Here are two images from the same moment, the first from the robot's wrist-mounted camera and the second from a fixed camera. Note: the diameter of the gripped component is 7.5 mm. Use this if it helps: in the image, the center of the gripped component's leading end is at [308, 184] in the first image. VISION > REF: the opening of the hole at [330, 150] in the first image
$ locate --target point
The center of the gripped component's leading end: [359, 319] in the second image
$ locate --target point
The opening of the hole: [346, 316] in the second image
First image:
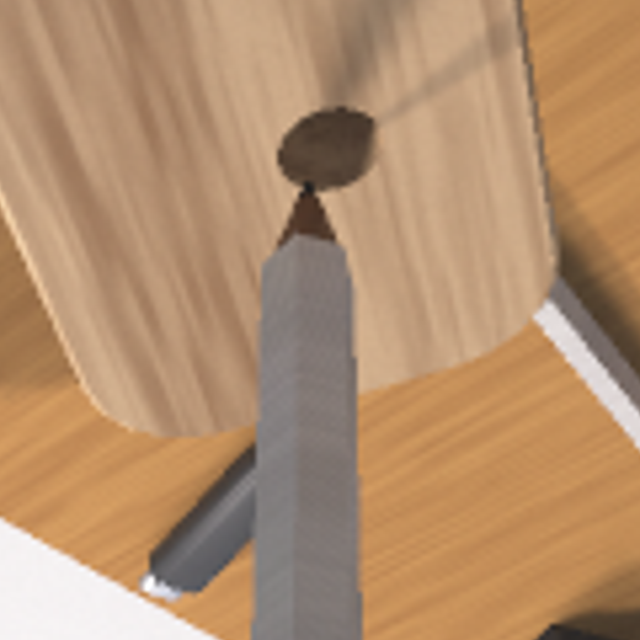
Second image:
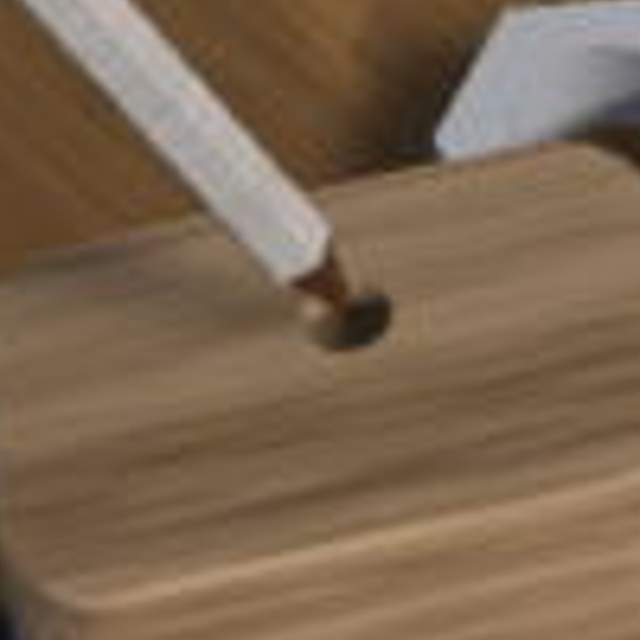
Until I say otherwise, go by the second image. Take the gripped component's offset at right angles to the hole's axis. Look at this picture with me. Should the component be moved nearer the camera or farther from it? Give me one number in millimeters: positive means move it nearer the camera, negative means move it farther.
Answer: -2 mm
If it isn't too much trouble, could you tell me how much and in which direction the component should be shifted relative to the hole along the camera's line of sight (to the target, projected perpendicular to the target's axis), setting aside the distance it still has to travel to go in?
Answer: 2 mm away from the camera
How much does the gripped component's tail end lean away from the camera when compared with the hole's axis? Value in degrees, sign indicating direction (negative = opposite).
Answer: -7
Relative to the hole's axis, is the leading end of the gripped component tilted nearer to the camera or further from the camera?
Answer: further
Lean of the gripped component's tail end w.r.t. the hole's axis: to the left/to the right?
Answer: left
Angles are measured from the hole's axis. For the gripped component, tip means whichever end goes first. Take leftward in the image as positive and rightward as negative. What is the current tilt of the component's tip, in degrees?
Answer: -19°
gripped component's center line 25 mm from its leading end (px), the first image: [308, 352]
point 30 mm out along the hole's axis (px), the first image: [401, 440]
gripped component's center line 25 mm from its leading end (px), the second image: [242, 188]
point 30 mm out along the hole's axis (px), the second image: [304, 96]
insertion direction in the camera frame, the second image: [0.06, 0.72, 0.69]
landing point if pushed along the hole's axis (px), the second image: [361, 332]
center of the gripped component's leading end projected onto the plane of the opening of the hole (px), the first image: [304, 167]
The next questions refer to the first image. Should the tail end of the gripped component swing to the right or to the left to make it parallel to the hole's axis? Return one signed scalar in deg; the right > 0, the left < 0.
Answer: 7
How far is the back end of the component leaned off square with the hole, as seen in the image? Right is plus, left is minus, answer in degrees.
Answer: -7°
